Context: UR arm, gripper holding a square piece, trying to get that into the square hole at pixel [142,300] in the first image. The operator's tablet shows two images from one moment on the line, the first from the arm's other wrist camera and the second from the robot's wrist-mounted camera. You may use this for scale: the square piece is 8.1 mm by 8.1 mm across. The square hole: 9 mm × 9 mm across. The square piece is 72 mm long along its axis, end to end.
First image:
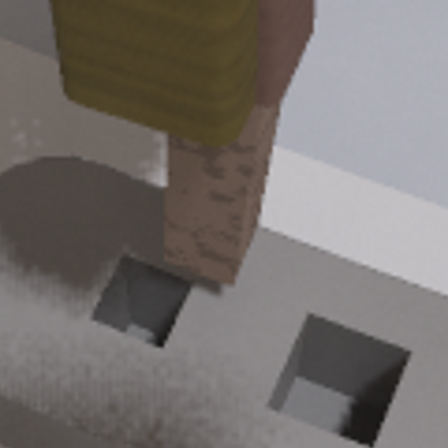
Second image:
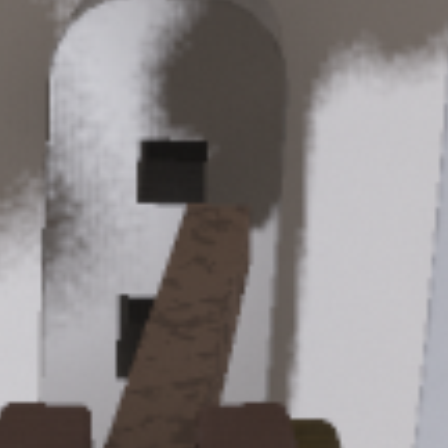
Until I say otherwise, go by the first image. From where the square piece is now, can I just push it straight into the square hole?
Not yet. Swing the square piece's rear end 5° further from the camera, pivoting on its tip. Roll it 2° clockwise, as seen from its rear end. Move the square piece 7.9 mm to the left and 3.6 mm nearer to the camera. Then guide it straight in.
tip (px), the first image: (211, 241)
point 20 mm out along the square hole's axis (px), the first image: (136, 223)
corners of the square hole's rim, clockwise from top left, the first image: (123, 253), (194, 283), (162, 349), (89, 318)
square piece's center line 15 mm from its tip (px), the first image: (217, 191)
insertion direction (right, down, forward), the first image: [-0.04, 0.65, 0.76]
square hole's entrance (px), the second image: (171, 172)
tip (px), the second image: (218, 233)
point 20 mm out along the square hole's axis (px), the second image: (163, 219)
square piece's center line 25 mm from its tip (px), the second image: (196, 315)
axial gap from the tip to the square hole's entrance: 7.8 mm
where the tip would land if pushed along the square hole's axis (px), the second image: (220, 215)
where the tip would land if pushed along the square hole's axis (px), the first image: (210, 270)
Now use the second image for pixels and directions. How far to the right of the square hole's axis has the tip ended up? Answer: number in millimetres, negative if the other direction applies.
7.0
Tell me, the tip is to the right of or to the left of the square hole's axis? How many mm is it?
right, 7.0 mm
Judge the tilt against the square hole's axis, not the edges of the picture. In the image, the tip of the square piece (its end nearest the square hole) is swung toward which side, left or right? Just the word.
right
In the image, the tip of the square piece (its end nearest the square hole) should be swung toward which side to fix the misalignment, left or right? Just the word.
left
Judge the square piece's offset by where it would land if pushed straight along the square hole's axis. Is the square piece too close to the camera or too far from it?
Too far
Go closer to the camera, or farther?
Closer.
